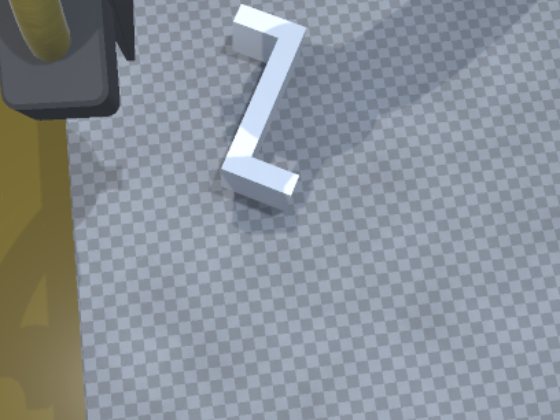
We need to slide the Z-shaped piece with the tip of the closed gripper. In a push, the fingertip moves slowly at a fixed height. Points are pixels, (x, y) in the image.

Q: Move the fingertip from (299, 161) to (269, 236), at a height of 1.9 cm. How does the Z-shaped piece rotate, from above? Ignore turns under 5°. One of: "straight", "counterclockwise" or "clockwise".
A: clockwise
